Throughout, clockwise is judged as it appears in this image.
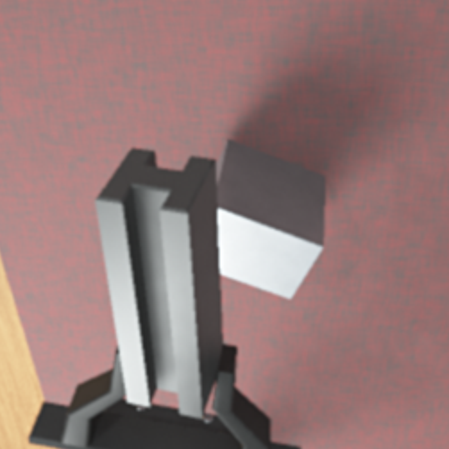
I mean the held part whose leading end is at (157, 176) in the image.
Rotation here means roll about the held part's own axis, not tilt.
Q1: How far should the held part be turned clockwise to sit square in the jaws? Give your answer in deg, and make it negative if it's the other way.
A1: -9
